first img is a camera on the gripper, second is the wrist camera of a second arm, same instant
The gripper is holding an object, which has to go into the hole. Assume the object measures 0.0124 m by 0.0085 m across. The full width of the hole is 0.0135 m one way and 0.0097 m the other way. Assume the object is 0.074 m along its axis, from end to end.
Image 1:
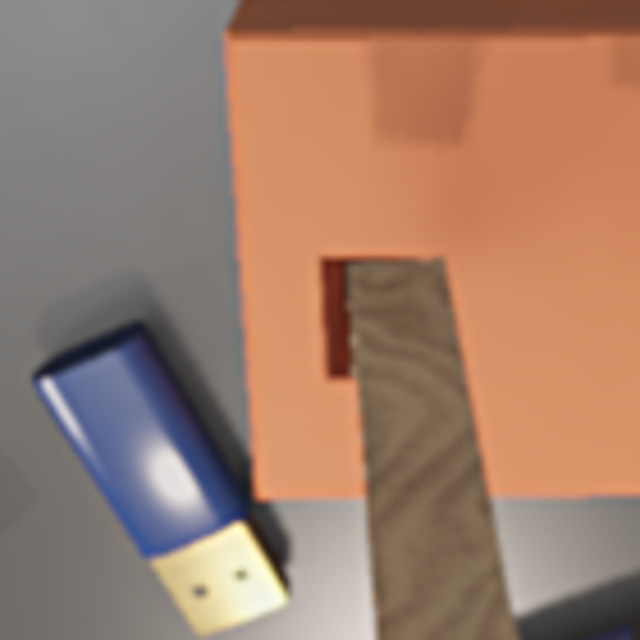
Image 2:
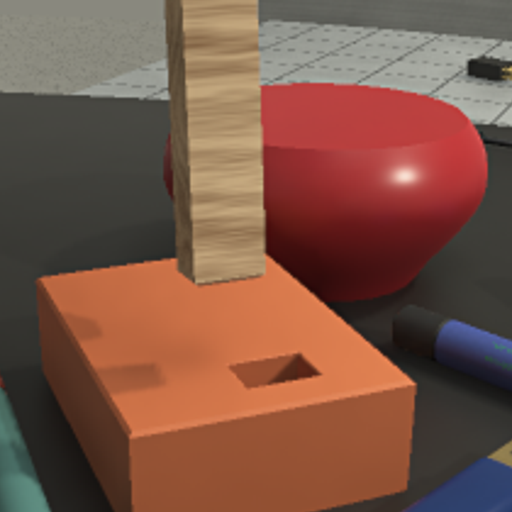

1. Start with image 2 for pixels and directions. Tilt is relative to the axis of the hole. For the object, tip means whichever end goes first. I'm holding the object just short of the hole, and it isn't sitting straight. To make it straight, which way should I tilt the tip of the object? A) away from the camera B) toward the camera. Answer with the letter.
A
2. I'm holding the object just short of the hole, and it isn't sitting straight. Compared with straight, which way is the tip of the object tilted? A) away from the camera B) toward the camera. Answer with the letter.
B
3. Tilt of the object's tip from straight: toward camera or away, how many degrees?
Toward, 5°
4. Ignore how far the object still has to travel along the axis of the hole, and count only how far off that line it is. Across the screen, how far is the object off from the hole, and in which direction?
8.9 mm to the left
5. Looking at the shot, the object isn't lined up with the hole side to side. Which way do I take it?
Right
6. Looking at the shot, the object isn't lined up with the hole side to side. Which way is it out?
Left
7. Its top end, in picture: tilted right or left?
left
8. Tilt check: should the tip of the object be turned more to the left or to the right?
left
